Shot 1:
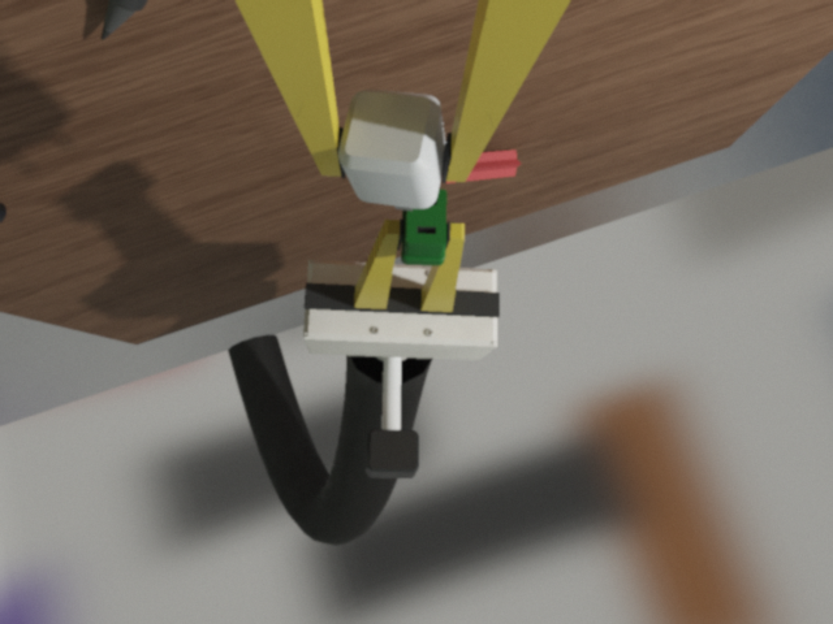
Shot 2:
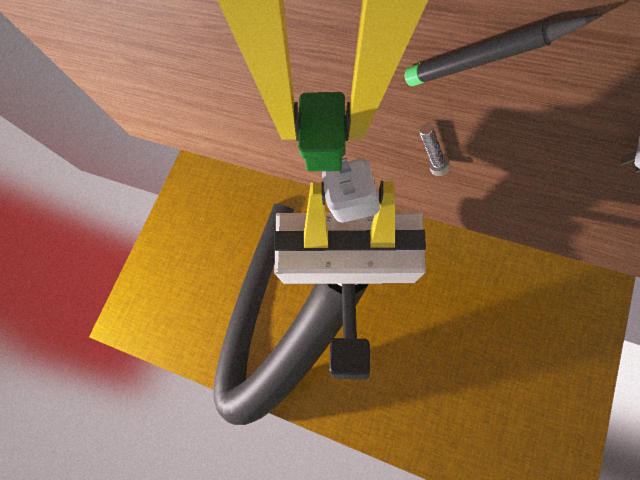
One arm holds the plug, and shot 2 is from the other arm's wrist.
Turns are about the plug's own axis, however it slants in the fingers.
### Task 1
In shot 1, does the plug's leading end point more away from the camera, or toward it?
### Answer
Away
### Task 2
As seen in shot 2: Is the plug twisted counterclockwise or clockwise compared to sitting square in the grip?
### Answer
Counterclockwise
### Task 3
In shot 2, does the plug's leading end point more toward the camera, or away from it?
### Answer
Toward
